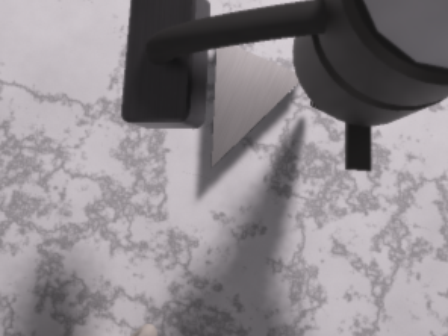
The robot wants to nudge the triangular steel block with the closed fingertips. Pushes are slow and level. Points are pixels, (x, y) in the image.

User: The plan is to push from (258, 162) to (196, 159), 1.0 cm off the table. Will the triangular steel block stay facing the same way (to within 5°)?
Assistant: No
